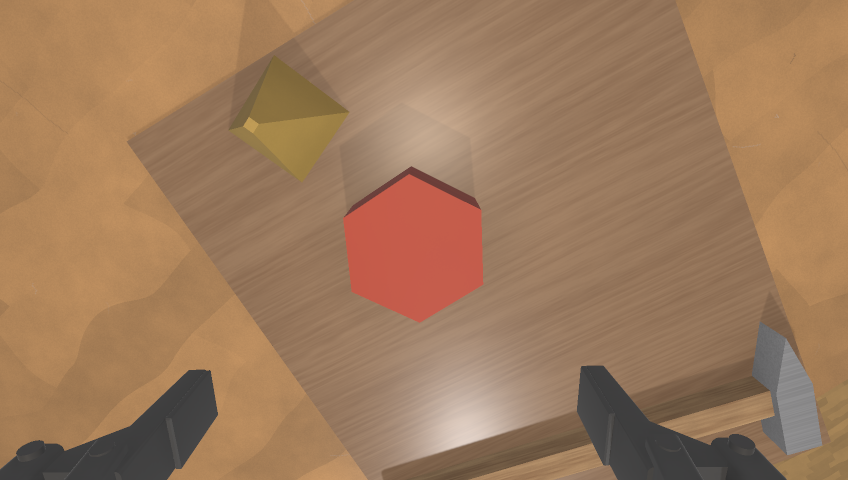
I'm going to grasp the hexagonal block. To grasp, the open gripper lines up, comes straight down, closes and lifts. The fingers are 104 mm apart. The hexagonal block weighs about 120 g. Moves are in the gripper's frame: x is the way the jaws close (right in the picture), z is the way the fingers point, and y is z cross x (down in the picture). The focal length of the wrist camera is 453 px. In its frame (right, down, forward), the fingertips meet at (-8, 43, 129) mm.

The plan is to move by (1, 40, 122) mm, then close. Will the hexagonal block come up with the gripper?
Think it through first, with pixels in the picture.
Open fingertips: (322, 323) and (505, 321)
Their height above the table: 20 mm
Way in: clear.
The fingers overlap it by 11 mm from their tips.
They only catch its edge, so the first finger pushes it aside.
Answer: No.
